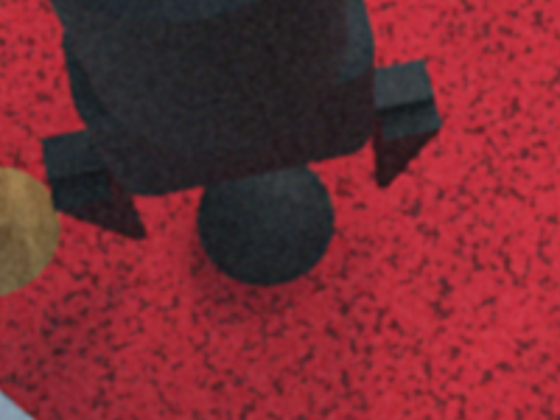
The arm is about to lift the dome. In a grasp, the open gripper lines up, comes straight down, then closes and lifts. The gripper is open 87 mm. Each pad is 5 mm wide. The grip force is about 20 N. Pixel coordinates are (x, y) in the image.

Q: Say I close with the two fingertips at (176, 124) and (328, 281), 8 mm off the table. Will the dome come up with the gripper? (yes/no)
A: yes
